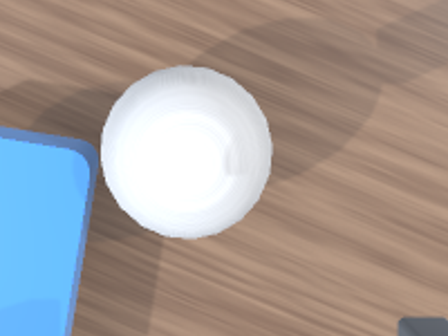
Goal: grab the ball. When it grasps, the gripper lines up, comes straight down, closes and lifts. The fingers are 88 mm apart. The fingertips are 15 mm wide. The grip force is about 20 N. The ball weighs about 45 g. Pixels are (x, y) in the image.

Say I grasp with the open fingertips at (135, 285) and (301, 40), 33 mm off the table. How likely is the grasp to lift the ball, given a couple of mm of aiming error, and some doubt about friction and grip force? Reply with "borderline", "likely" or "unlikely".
borderline
